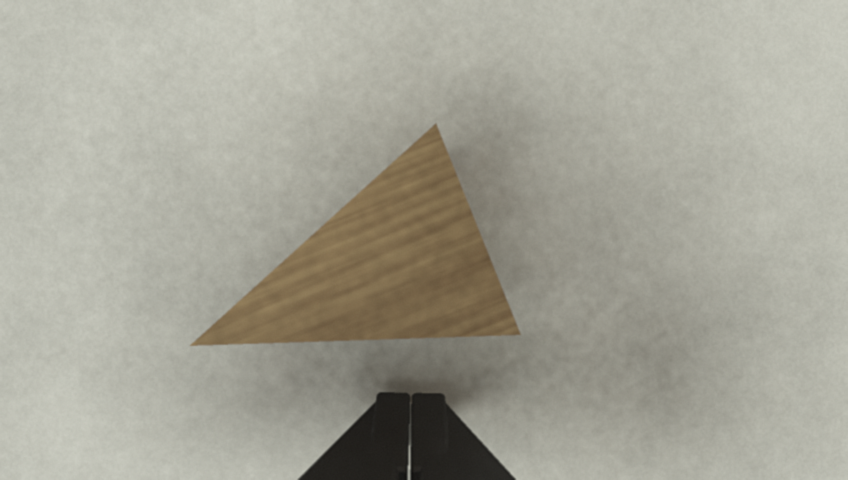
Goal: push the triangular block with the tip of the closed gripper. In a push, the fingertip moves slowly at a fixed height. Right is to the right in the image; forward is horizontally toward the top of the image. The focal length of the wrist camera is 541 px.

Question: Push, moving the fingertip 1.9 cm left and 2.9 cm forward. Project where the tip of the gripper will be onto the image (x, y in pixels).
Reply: (313, 268)

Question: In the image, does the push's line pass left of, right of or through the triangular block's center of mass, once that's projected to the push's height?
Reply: Left of it

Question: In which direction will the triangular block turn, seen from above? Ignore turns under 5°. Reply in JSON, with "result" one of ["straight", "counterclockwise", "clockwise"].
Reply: {"result": "clockwise"}

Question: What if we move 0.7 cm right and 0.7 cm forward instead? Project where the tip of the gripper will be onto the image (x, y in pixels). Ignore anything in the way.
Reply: (448, 385)

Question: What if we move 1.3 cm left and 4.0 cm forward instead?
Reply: (342, 212)

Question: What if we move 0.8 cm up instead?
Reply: (409, 435)
